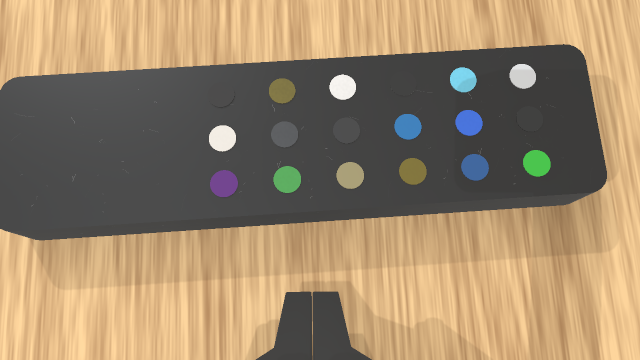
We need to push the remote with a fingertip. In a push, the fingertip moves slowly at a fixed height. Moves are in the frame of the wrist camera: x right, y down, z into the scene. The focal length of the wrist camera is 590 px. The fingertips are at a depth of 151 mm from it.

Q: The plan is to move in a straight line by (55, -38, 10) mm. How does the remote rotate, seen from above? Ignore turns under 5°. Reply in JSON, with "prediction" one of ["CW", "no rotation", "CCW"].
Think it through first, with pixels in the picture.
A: The push goes from (312, 319) to (514, 170).
In the picture, it goes mostly right.
The center of mass is at (300, 143).
The push's line passes below the center of mass.
Pushing right, below the center of mass, turns it counterclockwise.
Answer: {"prediction": "CCW"}
